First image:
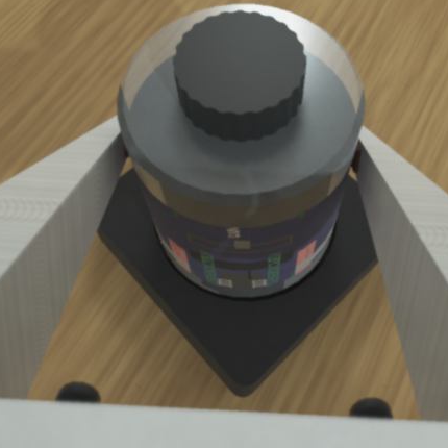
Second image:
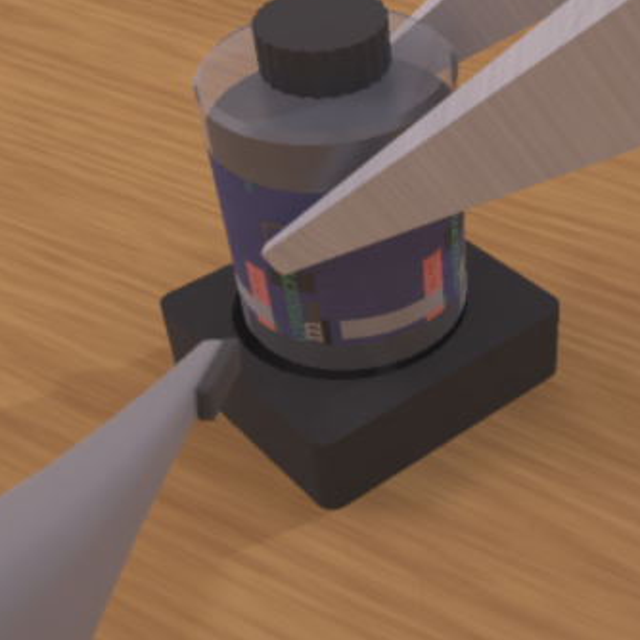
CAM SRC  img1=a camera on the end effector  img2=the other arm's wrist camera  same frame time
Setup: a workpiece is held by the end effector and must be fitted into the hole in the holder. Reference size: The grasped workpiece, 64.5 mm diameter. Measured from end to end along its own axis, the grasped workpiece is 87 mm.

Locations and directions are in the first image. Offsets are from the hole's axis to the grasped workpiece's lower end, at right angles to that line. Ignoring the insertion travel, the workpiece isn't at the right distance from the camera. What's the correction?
Move it farther from the camera.
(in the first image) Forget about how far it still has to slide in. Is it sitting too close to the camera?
Yes
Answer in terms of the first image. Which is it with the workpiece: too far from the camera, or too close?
Too close to the camera, 1.8 mm.
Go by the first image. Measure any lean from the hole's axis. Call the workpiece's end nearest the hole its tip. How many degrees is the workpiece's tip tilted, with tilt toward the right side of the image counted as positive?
3.2°
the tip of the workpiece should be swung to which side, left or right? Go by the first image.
left
